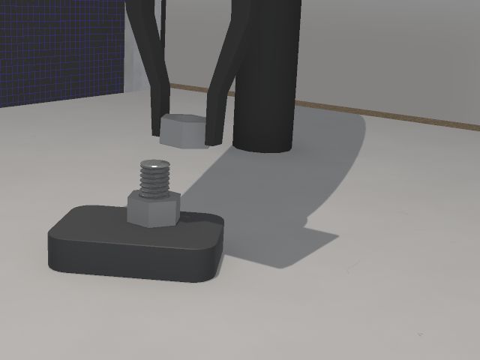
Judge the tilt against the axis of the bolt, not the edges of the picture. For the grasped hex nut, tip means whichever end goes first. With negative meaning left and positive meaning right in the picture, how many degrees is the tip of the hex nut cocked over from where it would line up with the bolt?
-3°
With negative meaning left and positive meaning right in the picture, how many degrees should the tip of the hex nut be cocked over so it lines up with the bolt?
3°
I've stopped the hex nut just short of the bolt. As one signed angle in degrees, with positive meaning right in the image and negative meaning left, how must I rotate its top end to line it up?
-3°
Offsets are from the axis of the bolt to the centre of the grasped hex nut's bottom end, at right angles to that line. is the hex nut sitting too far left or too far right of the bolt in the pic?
too far right
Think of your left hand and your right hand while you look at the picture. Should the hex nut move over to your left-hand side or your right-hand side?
It should move over to the left-hand side.
